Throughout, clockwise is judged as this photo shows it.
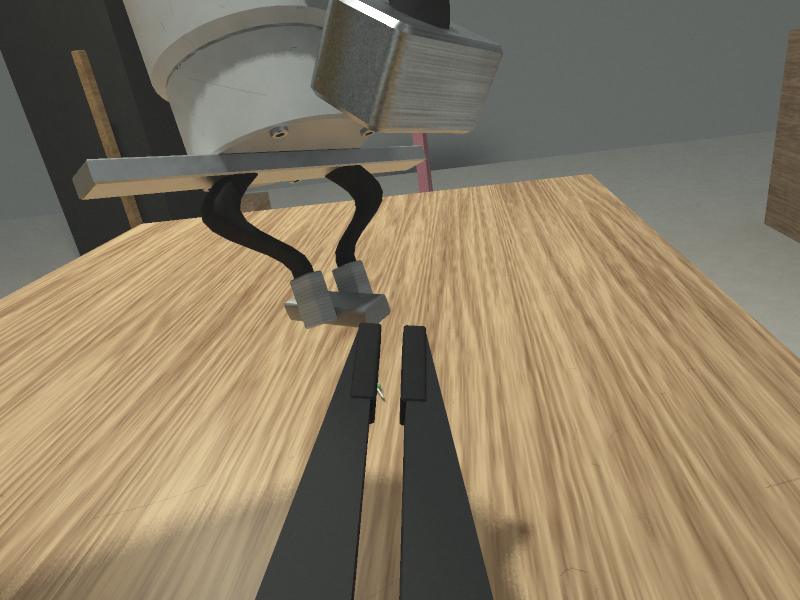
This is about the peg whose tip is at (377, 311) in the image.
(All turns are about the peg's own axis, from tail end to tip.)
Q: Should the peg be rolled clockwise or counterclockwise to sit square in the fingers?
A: Clockwise
